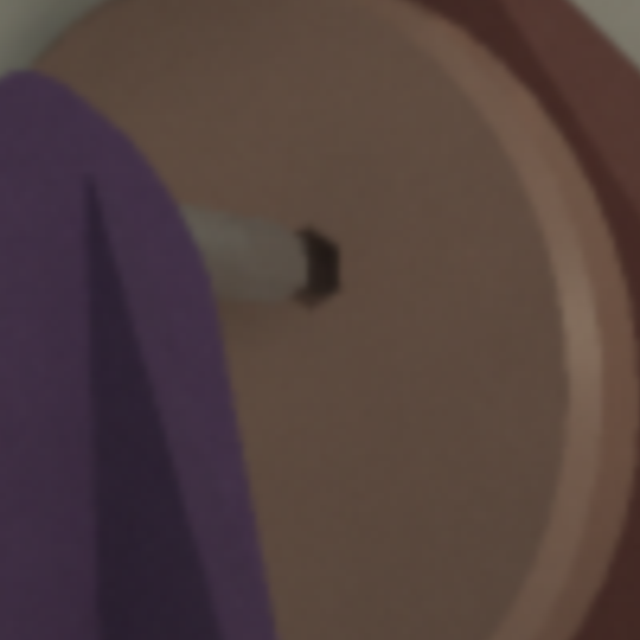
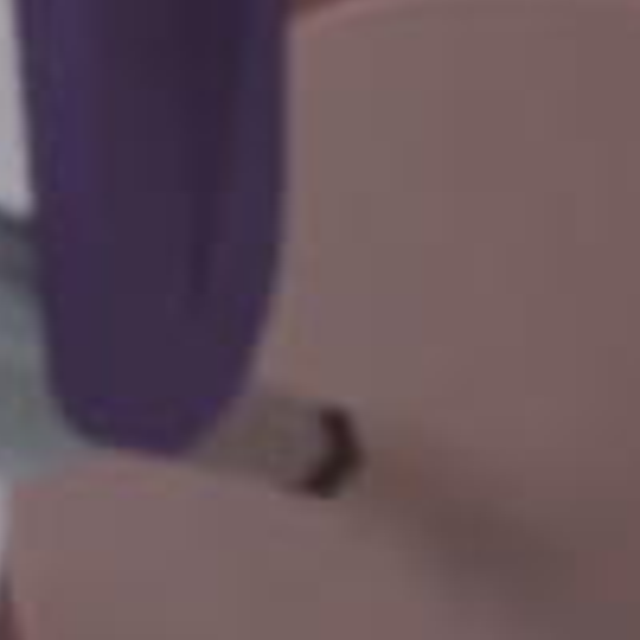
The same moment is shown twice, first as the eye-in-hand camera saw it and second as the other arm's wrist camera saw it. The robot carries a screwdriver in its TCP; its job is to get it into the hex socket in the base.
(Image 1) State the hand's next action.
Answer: It's lined up and straight, so guide it straight in.
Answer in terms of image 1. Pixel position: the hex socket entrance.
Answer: (308, 267)
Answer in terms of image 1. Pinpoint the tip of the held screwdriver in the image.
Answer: (278, 262)
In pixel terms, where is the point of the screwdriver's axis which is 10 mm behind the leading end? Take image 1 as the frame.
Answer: (217, 253)
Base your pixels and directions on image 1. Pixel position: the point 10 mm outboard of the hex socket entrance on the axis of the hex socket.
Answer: (251, 259)
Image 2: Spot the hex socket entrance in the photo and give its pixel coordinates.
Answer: (315, 450)
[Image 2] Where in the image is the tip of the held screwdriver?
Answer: (283, 440)
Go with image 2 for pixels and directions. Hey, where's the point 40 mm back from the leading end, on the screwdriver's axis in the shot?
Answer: (33, 362)
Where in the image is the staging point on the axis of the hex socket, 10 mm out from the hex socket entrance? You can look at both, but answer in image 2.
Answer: (261, 433)
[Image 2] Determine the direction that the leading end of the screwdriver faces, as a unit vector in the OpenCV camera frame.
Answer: [0.42, 0.16, 0.89]
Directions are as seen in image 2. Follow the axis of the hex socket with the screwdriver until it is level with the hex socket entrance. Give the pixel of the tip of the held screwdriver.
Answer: (313, 450)
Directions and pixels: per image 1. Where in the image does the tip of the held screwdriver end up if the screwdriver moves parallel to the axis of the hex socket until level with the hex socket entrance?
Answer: (310, 267)
